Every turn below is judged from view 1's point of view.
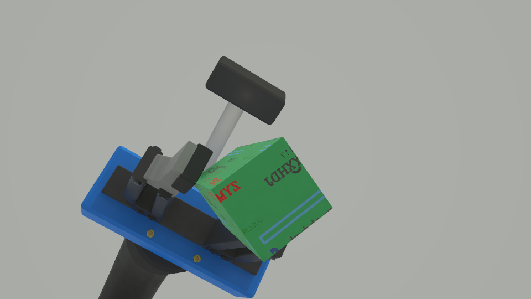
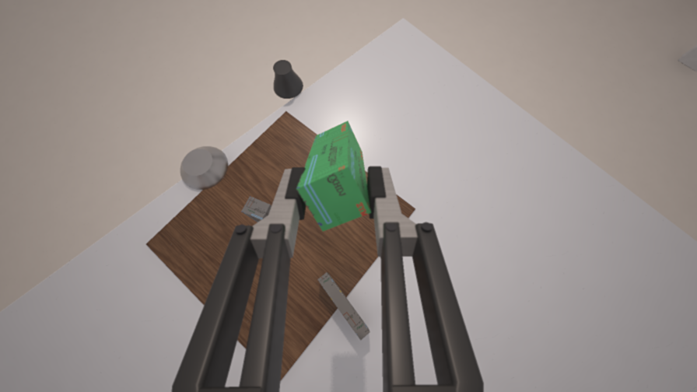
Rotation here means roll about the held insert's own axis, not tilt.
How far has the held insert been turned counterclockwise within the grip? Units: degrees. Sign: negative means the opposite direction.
-24.1
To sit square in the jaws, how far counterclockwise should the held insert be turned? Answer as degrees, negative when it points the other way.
24.1
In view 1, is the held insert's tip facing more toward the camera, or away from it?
toward
